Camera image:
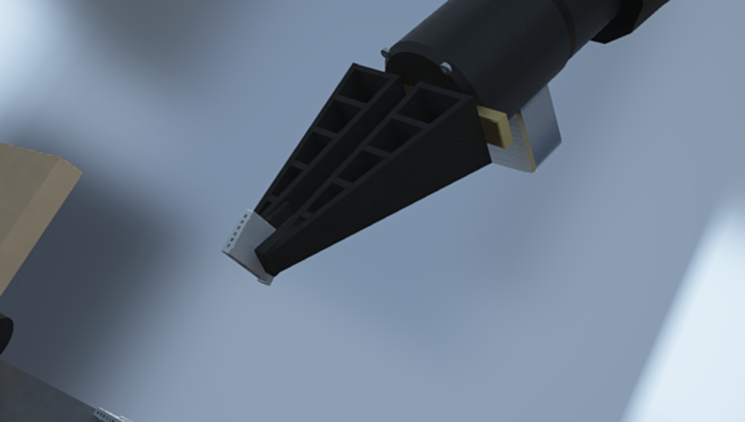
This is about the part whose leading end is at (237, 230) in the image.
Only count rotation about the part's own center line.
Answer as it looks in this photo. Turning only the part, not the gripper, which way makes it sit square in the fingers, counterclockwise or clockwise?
Clockwise
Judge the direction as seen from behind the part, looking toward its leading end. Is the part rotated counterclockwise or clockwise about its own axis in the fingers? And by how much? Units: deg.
6.7 degrees clockwise
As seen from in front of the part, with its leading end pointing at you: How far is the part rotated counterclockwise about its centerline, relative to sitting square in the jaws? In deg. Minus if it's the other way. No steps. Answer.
+6.7
